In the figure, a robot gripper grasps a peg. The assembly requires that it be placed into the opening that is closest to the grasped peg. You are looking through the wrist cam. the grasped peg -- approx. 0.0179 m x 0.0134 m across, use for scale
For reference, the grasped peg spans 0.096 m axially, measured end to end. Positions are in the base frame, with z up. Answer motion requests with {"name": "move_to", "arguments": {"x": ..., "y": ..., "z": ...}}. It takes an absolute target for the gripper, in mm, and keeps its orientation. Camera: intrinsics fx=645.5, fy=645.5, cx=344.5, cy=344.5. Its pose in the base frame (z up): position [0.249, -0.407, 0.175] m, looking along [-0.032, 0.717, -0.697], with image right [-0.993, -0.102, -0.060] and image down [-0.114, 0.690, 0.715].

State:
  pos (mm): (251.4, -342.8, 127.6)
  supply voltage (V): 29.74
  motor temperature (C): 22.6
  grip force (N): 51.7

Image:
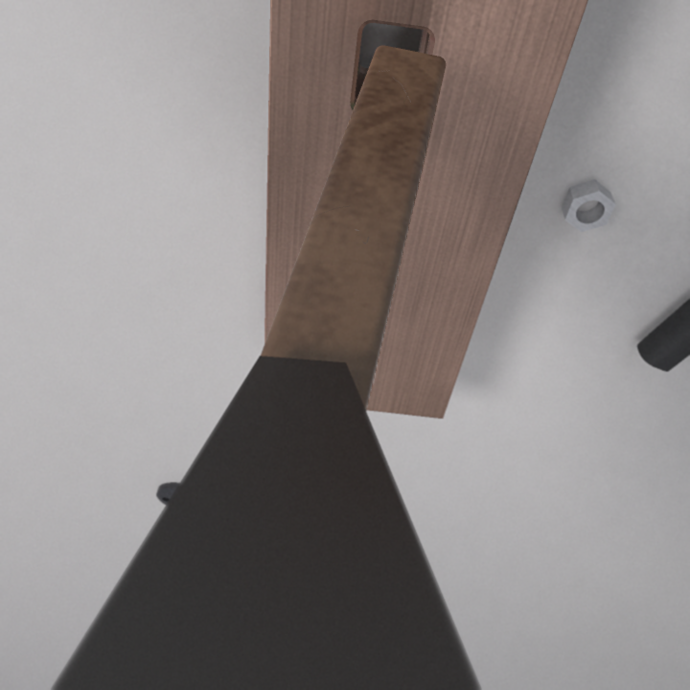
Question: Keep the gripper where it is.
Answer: {"name": "move_to", "arguments": {"x": 251.4, "y": -342.8, "z": 127.6}}
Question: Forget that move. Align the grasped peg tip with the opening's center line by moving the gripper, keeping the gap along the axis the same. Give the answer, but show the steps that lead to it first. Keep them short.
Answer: Now at (251.4, -342.8, 127.6)
Move by (2.3, 3.4, 0.0)
x: 251.4 + 2.3 = 253.7
y: -342.8 + 3.4 = -339.4
z: 127.6 + 0.0 = 127.6
Answer: {"name": "move_to", "arguments": {"x": 253.7, "y": -339.4, "z": 127.6}}
